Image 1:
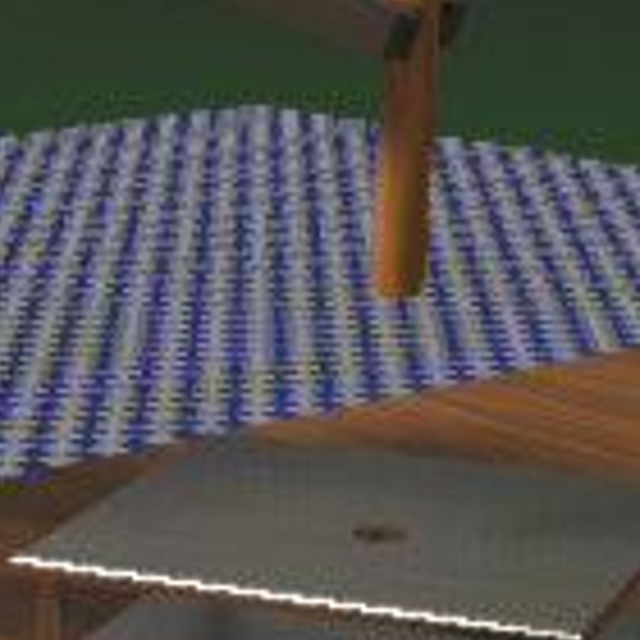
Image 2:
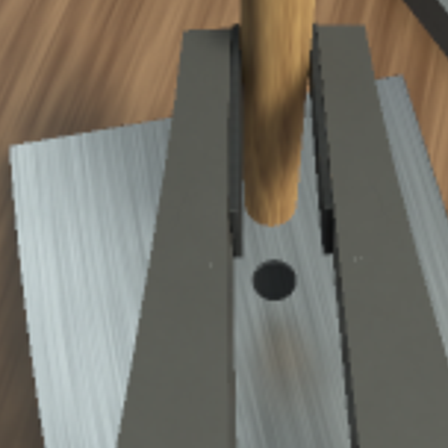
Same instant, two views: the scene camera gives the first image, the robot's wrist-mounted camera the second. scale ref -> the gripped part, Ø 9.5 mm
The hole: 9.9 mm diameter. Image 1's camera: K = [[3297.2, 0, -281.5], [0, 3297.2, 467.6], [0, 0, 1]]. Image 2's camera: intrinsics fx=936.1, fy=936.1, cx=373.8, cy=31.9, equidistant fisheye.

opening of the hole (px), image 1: [380, 534]
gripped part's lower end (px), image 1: [395, 291]
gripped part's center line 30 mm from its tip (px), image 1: [406, 120]
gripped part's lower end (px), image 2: [270, 202]
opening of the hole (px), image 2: [274, 280]
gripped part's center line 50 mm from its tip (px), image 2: [275, 49]
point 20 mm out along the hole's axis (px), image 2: [272, 250]
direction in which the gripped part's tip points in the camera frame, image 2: [-0.11, 0.57, 0.81]
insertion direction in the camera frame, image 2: [-0.08, 0.55, 0.83]
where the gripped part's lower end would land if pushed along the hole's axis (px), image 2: [274, 277]
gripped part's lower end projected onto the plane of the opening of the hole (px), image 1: [383, 535]
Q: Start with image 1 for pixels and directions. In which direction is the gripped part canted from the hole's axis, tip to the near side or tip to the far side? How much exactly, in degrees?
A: far side, 2°
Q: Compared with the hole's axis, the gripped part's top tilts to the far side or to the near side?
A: near side
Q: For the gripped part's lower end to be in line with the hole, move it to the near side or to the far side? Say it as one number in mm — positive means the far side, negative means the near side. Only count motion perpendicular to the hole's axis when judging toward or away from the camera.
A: +0.3
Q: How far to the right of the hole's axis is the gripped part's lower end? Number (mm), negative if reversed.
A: +0.6
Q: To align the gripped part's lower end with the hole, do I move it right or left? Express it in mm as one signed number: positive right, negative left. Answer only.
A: -0.6
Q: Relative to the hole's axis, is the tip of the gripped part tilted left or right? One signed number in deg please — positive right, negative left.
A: -1
